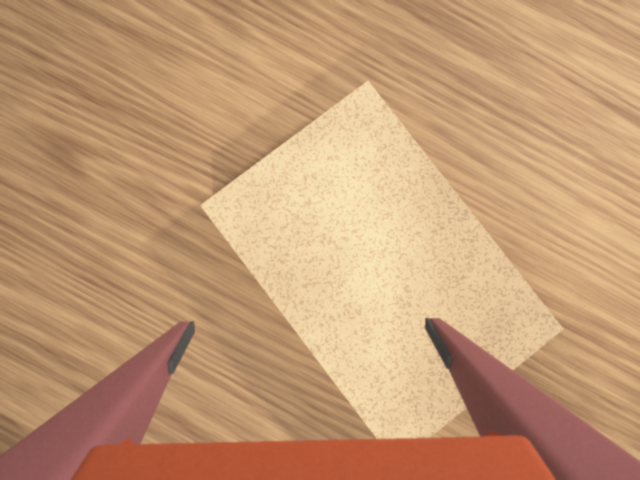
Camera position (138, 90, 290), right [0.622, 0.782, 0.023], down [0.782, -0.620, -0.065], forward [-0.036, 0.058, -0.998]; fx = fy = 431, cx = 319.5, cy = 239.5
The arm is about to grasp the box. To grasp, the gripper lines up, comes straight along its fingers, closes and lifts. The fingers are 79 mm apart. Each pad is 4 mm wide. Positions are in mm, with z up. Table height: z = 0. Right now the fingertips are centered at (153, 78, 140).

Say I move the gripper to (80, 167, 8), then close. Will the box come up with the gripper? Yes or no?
No
